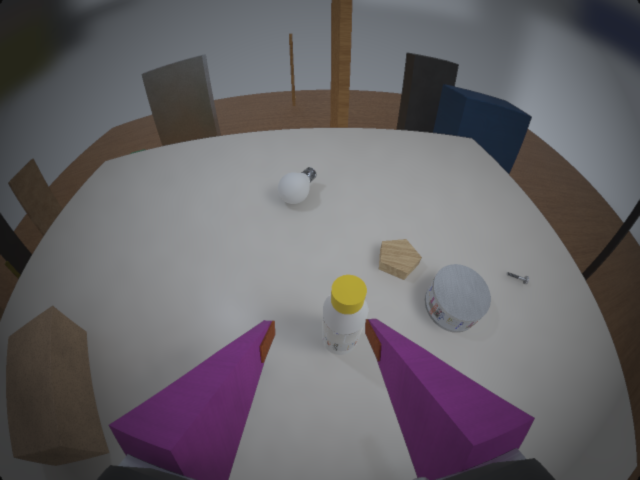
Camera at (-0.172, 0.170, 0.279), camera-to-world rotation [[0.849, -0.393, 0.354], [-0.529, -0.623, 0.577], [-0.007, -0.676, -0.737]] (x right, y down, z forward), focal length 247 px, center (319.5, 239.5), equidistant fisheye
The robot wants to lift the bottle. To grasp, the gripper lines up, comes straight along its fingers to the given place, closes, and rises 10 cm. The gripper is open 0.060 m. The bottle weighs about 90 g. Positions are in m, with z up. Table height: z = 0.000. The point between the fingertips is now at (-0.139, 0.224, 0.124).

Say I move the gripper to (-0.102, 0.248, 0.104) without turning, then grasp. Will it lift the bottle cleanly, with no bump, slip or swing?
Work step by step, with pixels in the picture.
Open fingertips: (306, 292) and (378, 290)
Their height above the table: 0.104 m
Way in: clear.
The fingers overlap it by 0.018 m from their tips.
Width at the pads: 0.027 m
Once gripped, the pads press on it head-on.
Weight: about 90 g
Center of mass: (343, 321)
The pads can hold that.
Answer: Yes

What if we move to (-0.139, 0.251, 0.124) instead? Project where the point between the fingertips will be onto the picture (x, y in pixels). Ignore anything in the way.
(300, 298)

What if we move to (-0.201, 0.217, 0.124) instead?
(241, 380)
